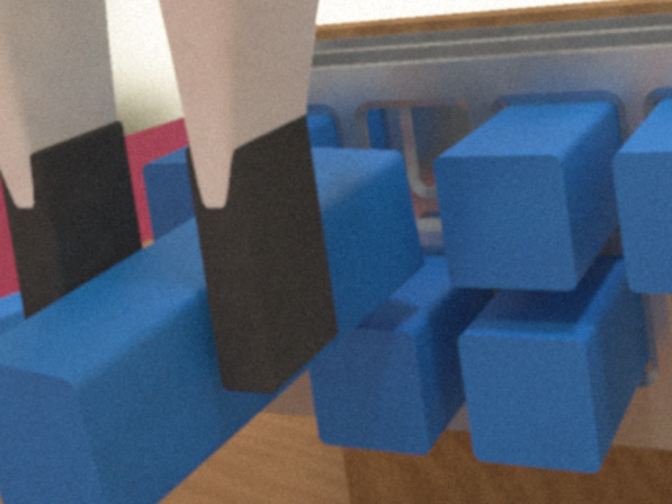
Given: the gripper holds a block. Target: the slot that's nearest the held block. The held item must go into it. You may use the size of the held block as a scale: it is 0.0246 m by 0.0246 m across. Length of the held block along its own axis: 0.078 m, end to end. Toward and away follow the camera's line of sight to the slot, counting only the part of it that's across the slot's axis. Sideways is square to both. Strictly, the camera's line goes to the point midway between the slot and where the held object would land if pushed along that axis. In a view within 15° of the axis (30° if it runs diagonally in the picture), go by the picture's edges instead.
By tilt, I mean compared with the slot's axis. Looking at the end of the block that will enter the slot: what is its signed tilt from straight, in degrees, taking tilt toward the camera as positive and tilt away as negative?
10°
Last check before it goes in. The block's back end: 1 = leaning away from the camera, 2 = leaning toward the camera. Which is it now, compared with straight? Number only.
1
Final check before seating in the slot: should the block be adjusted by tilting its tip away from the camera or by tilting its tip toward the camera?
It should be adjusted by tilting its tip 10° away from the camera.
